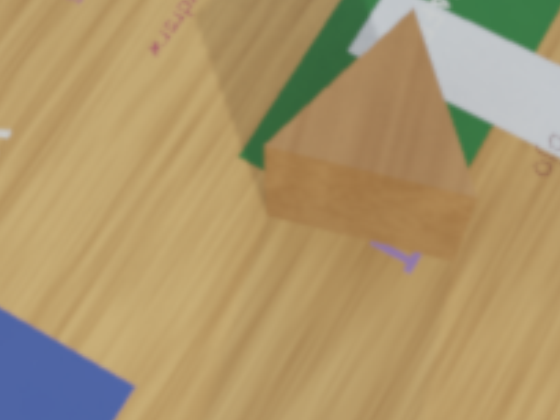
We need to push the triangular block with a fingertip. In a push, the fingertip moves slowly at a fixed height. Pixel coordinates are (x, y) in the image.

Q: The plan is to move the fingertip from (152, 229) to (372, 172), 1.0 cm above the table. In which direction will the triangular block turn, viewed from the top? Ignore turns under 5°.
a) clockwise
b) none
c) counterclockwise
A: b
